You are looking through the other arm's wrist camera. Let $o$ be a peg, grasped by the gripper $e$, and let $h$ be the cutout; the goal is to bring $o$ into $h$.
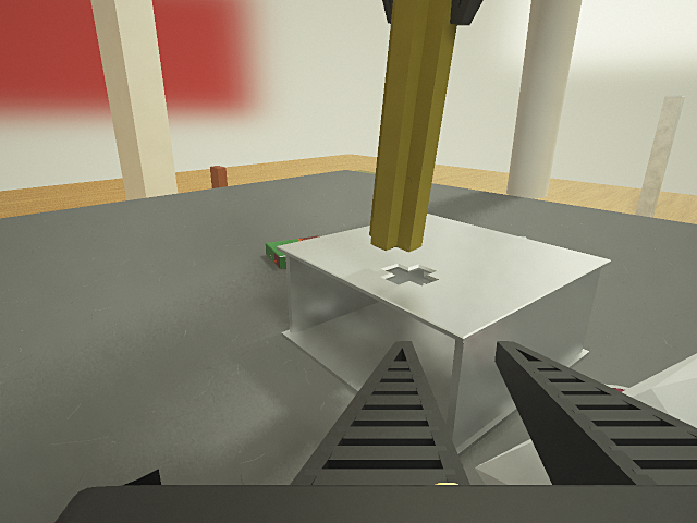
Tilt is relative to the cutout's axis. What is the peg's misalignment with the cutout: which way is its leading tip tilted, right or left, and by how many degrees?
Left, 4.5 degrees
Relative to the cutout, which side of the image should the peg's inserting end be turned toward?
Right
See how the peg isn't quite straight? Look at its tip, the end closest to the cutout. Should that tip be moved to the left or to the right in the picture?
Right
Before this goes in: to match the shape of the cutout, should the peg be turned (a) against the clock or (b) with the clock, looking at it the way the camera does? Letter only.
b
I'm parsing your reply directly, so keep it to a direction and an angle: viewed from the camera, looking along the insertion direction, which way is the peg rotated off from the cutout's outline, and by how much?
counterclockwise 7.1°
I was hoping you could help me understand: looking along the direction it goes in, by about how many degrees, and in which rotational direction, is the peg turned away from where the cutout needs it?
7.1° counterclockwise
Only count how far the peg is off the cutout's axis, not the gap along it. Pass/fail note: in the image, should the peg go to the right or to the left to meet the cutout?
To the right
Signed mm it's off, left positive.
6.2 mm
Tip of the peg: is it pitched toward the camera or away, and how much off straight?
Away, 3.8°
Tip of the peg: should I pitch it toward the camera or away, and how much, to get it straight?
Toward, 3.8°
